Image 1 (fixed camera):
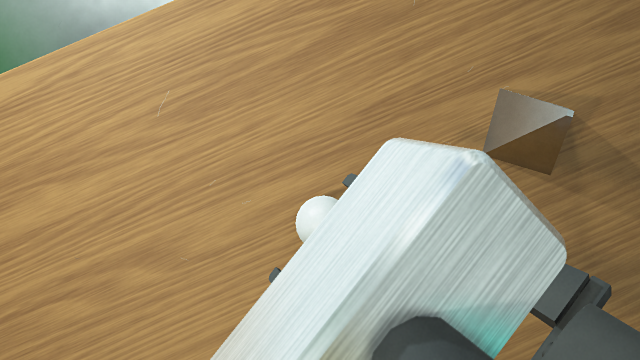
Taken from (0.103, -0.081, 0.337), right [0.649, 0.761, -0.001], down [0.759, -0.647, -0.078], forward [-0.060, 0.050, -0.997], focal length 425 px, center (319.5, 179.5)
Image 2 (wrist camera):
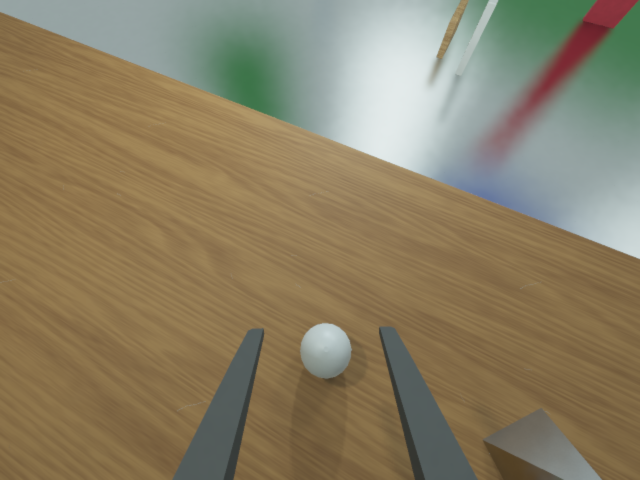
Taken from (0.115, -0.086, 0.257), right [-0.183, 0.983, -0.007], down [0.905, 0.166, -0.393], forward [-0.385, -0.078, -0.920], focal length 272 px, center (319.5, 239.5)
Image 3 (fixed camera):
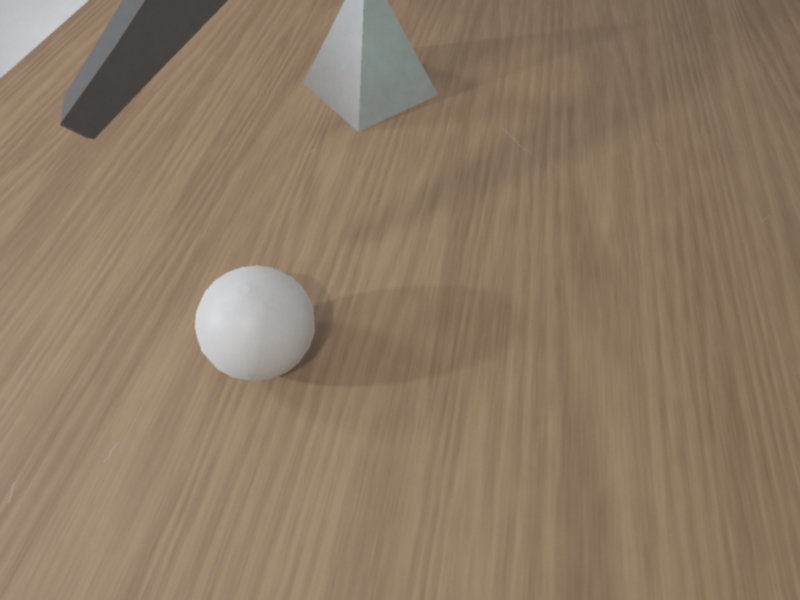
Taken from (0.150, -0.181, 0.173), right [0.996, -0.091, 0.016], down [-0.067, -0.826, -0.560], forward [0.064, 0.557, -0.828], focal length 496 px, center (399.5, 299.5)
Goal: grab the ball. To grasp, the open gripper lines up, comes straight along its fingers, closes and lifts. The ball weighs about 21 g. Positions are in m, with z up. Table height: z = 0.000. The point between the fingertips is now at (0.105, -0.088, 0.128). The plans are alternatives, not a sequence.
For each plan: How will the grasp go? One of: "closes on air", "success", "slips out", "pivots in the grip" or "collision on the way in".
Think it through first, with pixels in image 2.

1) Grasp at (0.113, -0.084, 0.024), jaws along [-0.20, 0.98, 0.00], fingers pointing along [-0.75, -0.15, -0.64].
Open fingertips: (291, 354) and (357, 353)
Their height above the table: 0.024 m
Way in: clear.
The fingers overlap it by 0.016 m from their tips.
Width at the pads: 0.038 m
Once gripped, the pads press on it about 15° from head-on.
Weight: about 21 g
Center of mass: (325, 349)
The pads can hold that.
Answer: success

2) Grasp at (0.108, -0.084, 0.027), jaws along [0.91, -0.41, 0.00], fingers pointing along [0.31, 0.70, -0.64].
Open fingertips: (307, 376) and (344, 318)
Their height above the table: 0.027 m
Way in: clear.
The fingers overlap it by 0.015 m from their tips.
Width at the pads: 0.038 m
Once gripped, the pads press on it about 15° from head-on.
Weight: about 21 g
Center of mass: (325, 349)
The pads can hold that.
Answer: success
